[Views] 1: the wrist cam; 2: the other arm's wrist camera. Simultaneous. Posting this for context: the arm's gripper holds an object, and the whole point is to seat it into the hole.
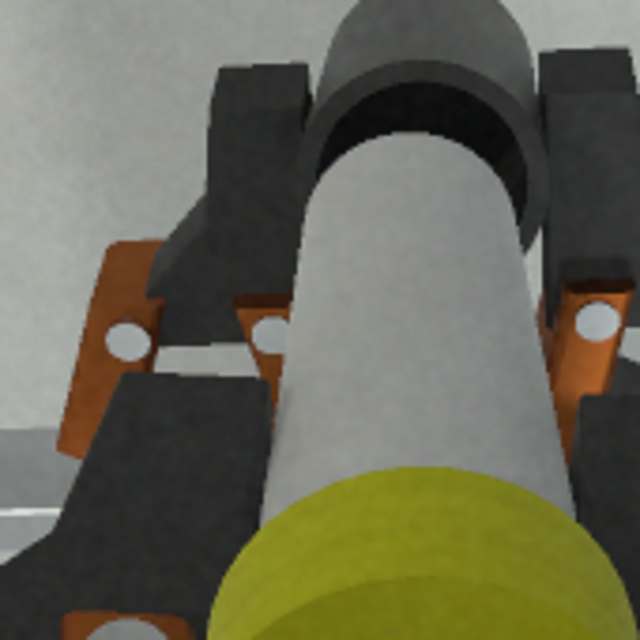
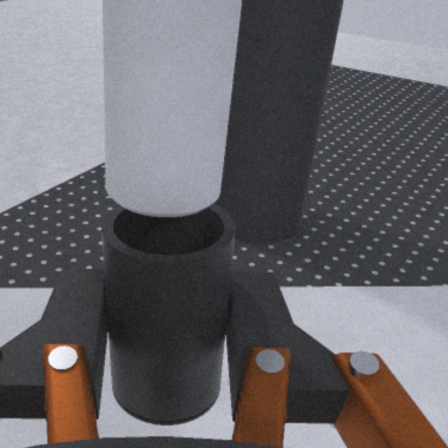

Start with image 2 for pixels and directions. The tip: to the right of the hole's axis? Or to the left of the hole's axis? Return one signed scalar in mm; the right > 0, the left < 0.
-1.0

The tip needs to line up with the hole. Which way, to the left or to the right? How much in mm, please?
right, 1.0 mm

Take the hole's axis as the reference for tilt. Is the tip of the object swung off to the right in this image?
No.

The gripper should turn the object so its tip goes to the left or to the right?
So the tip goes to the right.

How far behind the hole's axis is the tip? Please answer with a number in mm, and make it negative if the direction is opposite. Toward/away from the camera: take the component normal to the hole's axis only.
-2.0

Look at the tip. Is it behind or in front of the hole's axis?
in front

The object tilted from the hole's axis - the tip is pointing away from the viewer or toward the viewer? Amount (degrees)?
0°

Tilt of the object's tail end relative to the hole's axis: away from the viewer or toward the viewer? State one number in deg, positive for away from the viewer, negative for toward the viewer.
0

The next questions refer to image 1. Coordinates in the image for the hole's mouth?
(421, 186)

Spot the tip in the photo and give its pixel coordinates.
(409, 233)

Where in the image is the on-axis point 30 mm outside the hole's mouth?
(413, 304)

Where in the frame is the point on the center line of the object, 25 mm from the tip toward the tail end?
(412, 337)

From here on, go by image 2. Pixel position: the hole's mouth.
(168, 224)

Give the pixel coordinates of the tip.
(162, 192)

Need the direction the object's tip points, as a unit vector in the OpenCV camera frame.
[-0.05, 0.81, 0.58]

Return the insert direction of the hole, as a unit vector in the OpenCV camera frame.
[-0.01, 0.81, 0.59]

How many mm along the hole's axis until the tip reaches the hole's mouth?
7.2 mm

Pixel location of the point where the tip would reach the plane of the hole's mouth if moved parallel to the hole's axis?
(162, 230)

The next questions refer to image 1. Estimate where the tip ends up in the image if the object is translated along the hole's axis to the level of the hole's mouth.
(411, 208)

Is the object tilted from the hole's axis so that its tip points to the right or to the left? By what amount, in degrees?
left, 2°

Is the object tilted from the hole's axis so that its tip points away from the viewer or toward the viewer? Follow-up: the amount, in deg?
away, 1°

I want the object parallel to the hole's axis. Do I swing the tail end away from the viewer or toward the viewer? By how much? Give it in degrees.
away, 1°
